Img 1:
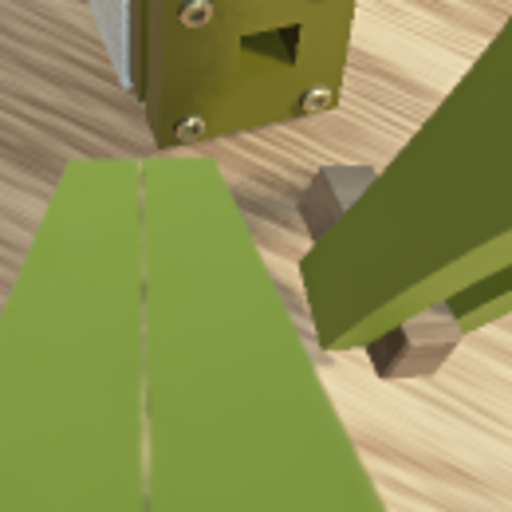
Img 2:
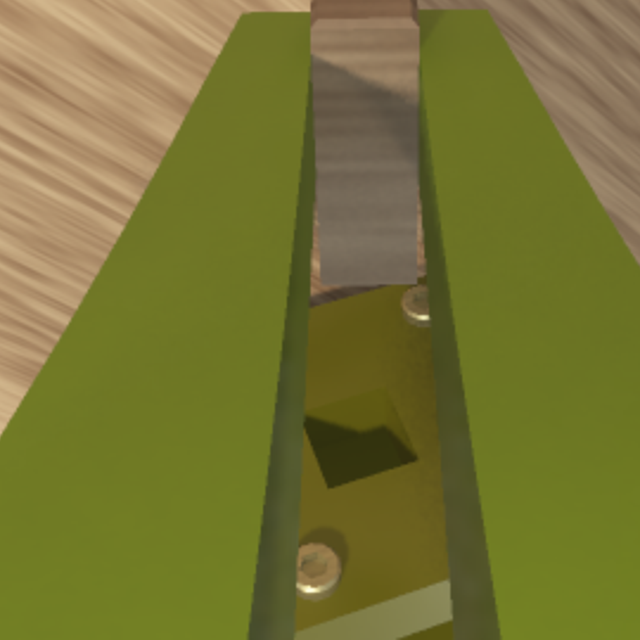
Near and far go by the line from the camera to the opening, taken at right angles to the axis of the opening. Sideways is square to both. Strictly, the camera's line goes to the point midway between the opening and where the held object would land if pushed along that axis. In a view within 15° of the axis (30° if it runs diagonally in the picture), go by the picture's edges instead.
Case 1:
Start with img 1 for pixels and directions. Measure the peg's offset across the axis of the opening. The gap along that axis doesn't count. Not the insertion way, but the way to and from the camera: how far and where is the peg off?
2.0 mm too close to the camera
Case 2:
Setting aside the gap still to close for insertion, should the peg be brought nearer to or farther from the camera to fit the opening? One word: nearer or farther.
farther
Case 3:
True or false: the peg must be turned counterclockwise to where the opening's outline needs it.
True
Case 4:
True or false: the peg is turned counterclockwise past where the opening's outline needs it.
False
